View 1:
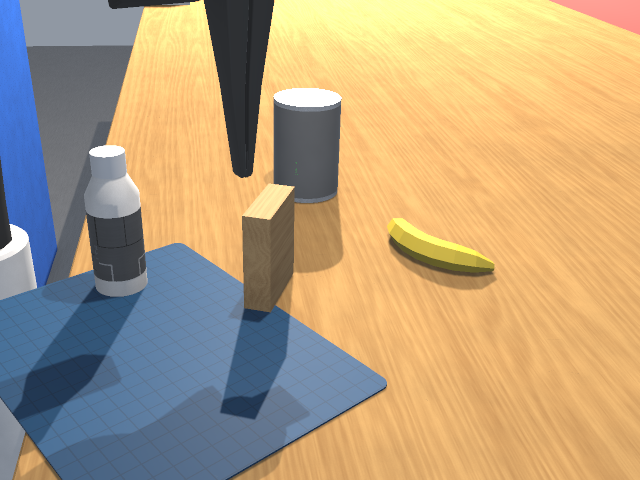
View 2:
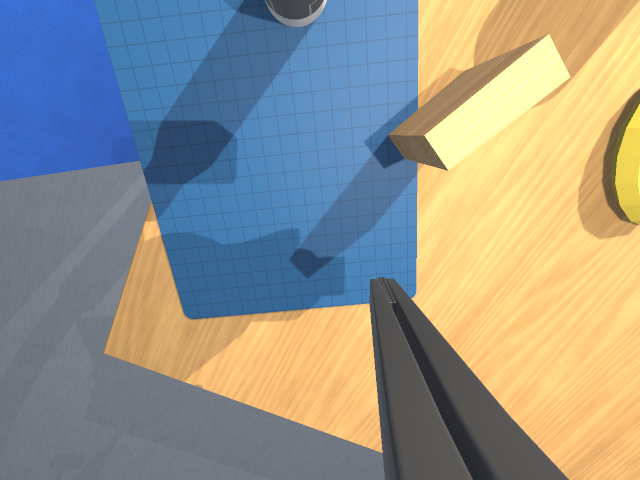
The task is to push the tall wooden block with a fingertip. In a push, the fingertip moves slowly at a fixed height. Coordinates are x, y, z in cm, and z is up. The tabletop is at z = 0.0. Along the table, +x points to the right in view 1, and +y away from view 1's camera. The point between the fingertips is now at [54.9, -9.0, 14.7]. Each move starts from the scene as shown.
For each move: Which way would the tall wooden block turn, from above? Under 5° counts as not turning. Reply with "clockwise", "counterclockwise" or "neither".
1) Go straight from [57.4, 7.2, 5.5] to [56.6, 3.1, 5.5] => neither
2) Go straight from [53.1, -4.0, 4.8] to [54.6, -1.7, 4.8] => neither
